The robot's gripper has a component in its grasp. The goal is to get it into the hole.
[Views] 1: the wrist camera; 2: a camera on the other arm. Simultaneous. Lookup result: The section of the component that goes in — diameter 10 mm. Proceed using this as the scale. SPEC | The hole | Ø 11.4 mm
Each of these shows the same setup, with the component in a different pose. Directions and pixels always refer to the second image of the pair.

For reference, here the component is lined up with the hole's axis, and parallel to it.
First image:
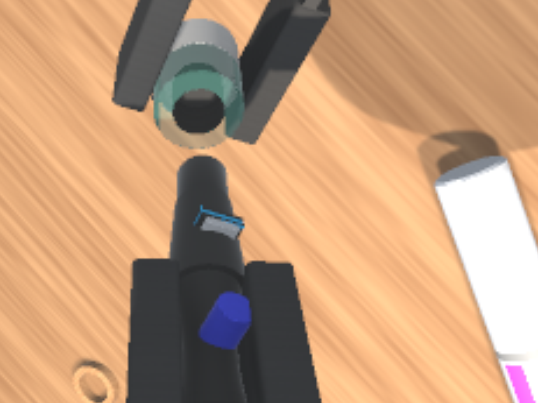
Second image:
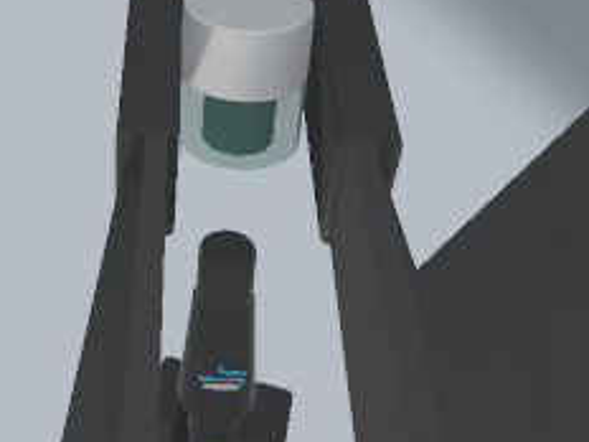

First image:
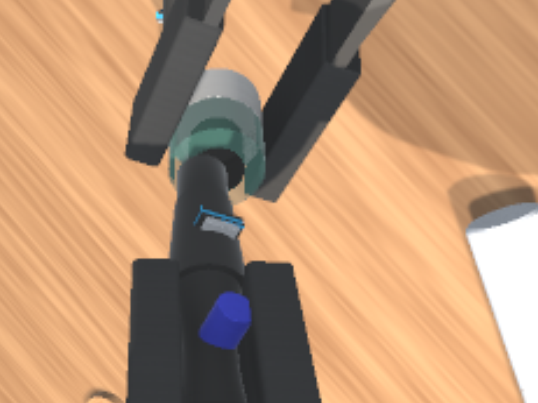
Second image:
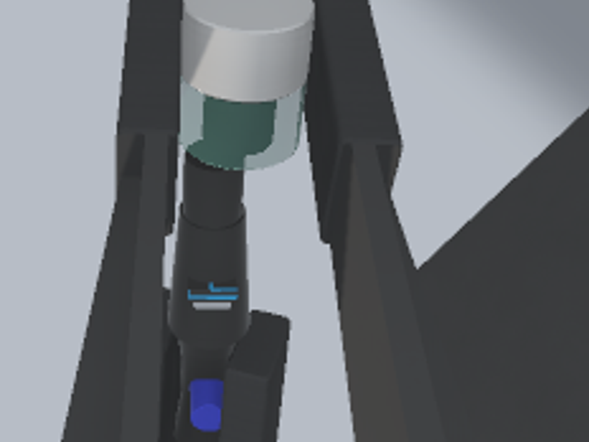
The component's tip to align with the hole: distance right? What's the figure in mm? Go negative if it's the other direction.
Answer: 3.4

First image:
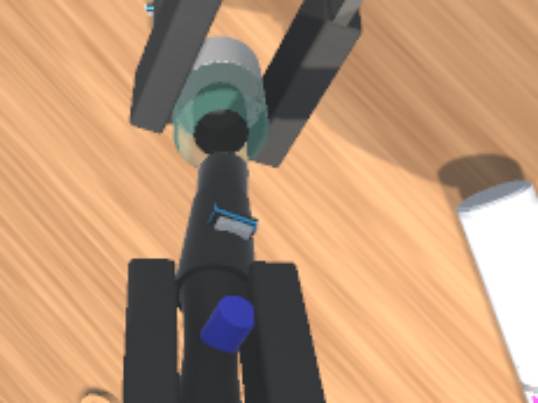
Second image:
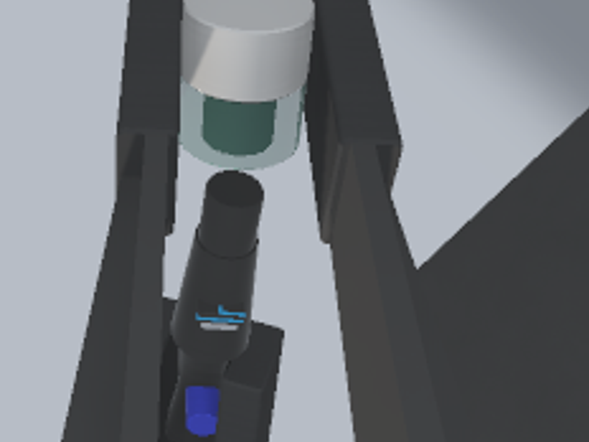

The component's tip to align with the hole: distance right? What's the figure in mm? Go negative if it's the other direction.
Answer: -0.4

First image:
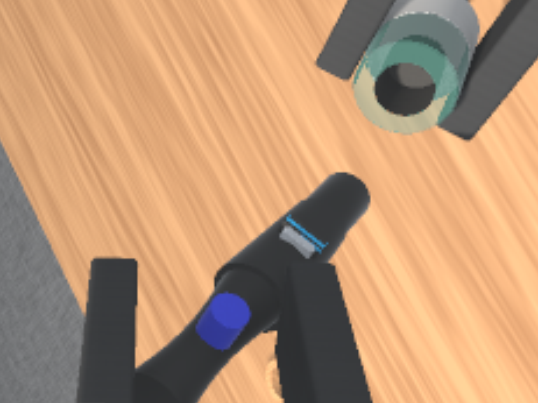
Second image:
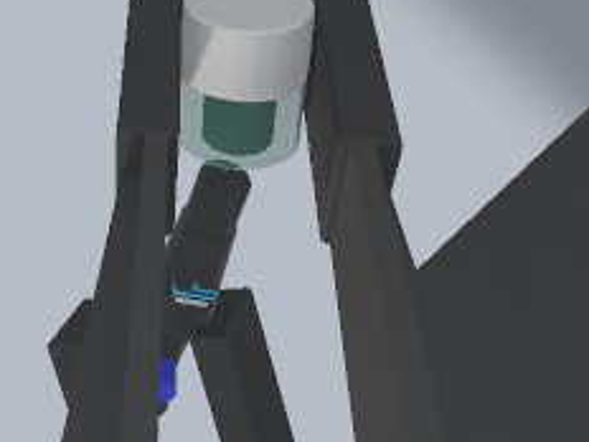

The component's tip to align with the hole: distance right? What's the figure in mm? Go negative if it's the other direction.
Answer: 1.3
